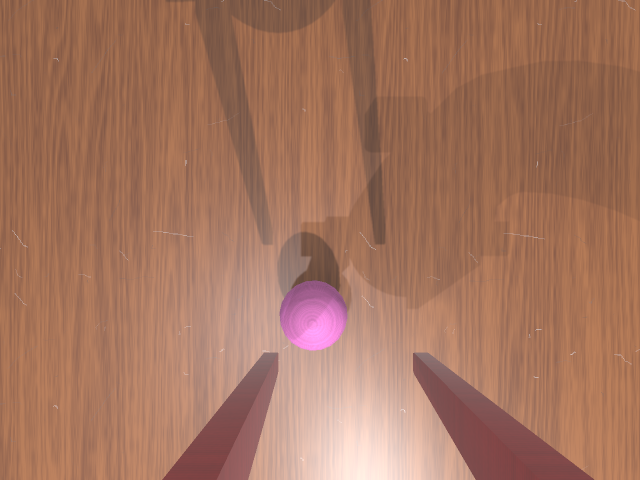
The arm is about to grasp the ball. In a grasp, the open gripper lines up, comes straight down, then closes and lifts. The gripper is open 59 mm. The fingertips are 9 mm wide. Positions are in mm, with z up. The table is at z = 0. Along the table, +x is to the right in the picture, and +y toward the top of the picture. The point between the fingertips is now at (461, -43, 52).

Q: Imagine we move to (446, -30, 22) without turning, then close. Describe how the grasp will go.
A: It's held firmly, and lifts cleanly.

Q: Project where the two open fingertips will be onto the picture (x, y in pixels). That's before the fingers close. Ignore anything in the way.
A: (258, 315) and (367, 315)
